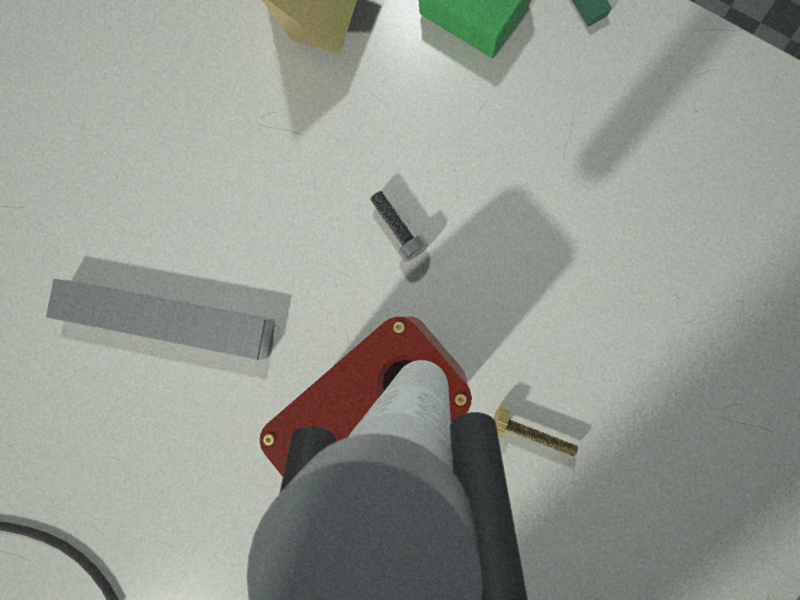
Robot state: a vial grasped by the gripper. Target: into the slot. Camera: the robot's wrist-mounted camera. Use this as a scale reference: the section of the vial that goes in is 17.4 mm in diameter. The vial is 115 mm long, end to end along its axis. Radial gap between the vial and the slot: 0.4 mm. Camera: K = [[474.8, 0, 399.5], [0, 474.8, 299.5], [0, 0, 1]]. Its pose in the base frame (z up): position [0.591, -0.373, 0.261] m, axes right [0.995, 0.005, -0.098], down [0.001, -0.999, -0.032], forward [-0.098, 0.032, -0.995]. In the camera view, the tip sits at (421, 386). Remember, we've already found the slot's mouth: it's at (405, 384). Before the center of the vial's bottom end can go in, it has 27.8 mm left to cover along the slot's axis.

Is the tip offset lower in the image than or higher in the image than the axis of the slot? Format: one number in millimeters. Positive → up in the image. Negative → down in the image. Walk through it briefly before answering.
Tip at (421, 386), slot at (405, 384)
Gap along the axis ≈ 27.8 mm
Pushed straight in, it lands at (425, 375)
Its miss has a component of 8.5 px up in the image
Scale that way ≈ 2.59 px/mm
Offset = 8.5 / 2.59 = 3.3 mm
So: 3.3
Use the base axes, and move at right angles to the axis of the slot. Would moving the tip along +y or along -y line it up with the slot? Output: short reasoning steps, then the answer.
Move right ≈ -7.8 mm, along [1.00, 0.00, 0.00]
Move down in the image ≈ 3.3 mm, along [0.00, -1.00, 0.00]
y: -7.8 × 0.0 + 3.3 × -1.0 = -3.3 mm
So: -y
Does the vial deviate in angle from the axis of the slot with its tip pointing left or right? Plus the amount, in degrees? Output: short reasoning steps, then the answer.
Tip at (421, 386)
50 mm back along its center line: (411, 419)
If it were straight, that would be at (410, 419)
The difference has a component of 1.4 px right
At about 4.45 px/mm, that's 1.4 / 4.45 = 0.3 mm
Its back end leans asin(0.3 / 50) = 0° that way
So: 0 deg
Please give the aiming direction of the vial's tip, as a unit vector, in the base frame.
[-0.01, 0.00, -1.00]
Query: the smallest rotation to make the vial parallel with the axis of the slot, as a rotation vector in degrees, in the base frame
[0, 0, 0]
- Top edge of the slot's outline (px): (405, 360)
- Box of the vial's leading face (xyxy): [398, 362, 445, 410]
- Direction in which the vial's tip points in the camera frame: [0.09, 0.03, 1.00]
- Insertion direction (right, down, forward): [0.10, 0.03, 0.99]
